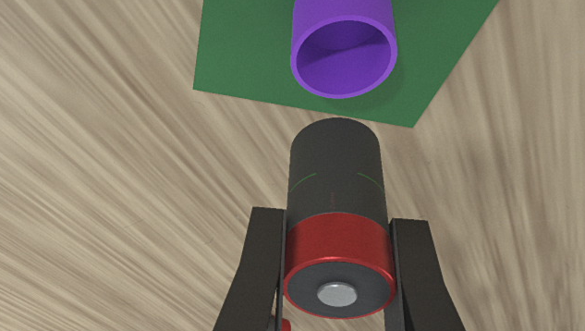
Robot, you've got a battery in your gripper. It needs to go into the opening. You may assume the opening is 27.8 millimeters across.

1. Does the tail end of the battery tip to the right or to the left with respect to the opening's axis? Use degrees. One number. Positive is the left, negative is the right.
0
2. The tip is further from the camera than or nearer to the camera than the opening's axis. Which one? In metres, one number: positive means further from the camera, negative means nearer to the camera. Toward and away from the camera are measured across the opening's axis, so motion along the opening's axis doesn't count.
0.0140
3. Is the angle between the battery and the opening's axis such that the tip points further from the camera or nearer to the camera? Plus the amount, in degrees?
further, 8°
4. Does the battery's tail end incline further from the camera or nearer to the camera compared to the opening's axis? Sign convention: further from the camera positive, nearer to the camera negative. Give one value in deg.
-8
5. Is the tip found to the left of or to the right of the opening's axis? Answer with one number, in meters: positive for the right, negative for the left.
-0.0031
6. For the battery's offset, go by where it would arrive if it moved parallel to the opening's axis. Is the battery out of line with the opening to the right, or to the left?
left
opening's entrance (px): [342, 60]
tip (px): [334, 151]
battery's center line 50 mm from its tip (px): [337, 291]
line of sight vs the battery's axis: 41°
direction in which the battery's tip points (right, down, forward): [0.16, -0.73, 0.66]
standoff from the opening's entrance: 0.0242 m
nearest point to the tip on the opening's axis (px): [344, 117]
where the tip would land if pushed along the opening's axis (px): [333, 95]
